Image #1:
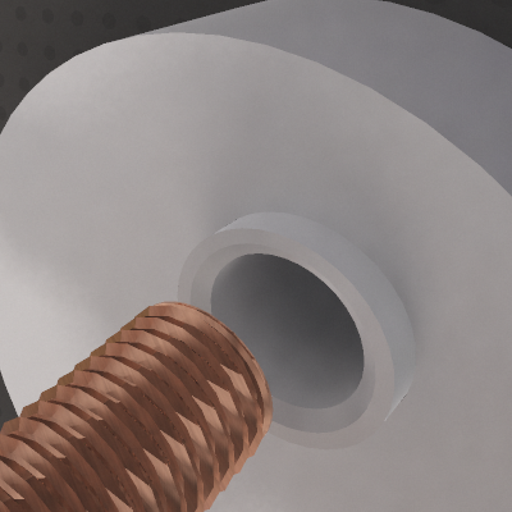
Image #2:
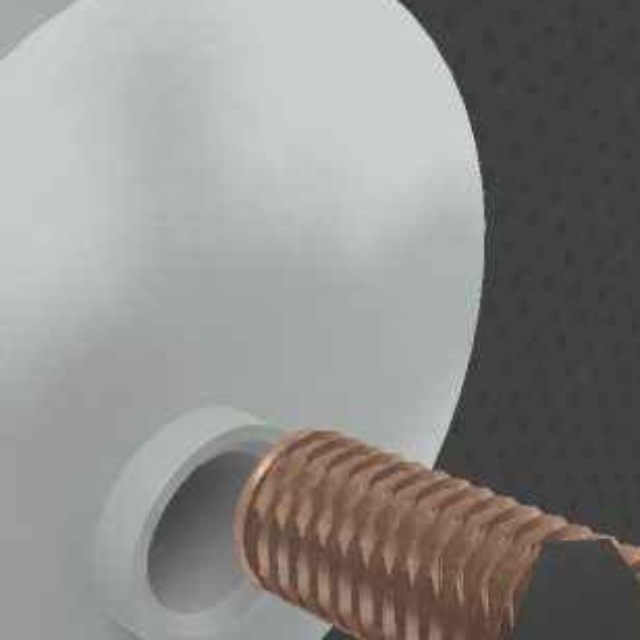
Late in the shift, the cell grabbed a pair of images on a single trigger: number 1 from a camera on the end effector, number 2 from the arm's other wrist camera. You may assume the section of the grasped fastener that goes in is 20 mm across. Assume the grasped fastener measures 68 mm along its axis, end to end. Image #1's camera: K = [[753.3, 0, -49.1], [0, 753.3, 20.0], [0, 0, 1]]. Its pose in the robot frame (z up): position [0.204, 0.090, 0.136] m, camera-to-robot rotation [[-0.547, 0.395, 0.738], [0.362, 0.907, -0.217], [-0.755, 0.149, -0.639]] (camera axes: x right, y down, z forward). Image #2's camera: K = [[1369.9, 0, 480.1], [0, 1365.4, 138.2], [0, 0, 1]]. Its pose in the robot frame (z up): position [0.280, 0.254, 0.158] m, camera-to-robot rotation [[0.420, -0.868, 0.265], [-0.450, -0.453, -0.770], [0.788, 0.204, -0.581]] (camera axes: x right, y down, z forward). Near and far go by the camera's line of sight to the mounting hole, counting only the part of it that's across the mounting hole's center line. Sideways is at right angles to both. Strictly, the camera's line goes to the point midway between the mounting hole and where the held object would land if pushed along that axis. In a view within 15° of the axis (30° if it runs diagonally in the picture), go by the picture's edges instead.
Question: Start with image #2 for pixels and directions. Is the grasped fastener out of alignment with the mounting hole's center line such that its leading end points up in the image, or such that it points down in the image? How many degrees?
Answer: 1.8° down
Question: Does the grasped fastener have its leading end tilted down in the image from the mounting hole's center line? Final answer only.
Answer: Yes
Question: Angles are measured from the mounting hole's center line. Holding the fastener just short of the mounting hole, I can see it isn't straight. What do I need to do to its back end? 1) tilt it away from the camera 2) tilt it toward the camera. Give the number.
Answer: 1
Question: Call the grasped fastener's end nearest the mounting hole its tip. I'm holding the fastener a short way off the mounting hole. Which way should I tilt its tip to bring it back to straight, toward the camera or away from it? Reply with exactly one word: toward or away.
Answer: toward
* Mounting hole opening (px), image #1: (274, 336)
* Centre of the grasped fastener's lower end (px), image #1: (201, 370)
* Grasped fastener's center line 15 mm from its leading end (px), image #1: (133, 439)
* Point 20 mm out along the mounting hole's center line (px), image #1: (187, 411)
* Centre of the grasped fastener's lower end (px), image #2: (294, 507)
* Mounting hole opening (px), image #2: (225, 538)
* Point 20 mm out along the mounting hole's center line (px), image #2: (348, 605)
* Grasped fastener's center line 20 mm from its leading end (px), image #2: (420, 563)
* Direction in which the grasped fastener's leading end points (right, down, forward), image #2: [-0.76, -0.13, 0.63]
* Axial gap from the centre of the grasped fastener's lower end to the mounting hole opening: 7.7 mm
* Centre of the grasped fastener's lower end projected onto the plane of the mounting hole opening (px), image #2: (249, 484)
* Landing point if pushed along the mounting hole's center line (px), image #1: (232, 345)
